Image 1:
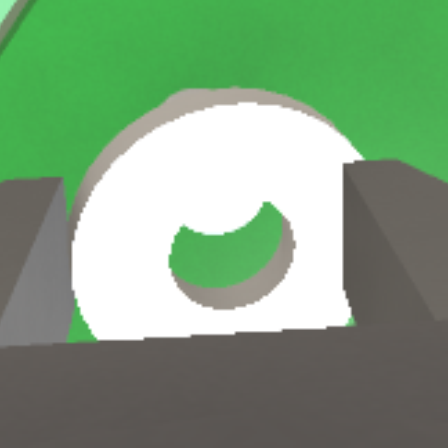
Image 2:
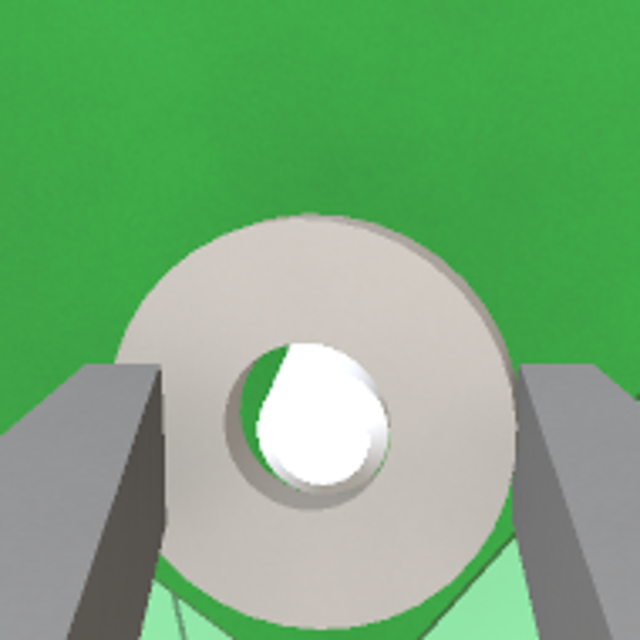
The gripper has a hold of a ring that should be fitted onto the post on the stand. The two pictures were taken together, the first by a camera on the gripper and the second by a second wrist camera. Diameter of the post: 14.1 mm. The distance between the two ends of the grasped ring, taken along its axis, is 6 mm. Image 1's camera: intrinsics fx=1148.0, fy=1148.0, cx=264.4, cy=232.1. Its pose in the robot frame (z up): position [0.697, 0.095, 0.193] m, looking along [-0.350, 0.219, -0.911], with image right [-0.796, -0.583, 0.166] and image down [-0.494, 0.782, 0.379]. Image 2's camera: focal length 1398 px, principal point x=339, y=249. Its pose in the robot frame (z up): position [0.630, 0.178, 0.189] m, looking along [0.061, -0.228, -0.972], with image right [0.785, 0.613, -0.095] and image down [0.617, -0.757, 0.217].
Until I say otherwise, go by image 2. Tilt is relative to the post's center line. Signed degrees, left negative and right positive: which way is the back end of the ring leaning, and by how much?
-7°
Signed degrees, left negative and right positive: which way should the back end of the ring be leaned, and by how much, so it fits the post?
+7°
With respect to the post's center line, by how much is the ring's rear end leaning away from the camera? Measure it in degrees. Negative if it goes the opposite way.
-4
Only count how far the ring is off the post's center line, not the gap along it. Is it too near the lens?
Yes
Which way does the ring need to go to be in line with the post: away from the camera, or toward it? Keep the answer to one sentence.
It needs to go away from the camera.
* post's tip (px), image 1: x=218, y=191
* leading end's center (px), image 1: x=222, y=233
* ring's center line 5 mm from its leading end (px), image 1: x=231, y=251
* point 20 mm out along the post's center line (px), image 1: x=240, y=249
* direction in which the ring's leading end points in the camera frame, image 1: [-0.27, -0.46, 0.85]
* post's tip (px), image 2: x=321, y=439
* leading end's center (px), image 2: x=318, y=414
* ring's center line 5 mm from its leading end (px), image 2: x=308, y=425
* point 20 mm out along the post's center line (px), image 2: x=297, y=515
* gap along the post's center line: 4 mm
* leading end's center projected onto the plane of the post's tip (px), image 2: x=323, y=400
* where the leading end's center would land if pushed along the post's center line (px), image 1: x=218, y=221
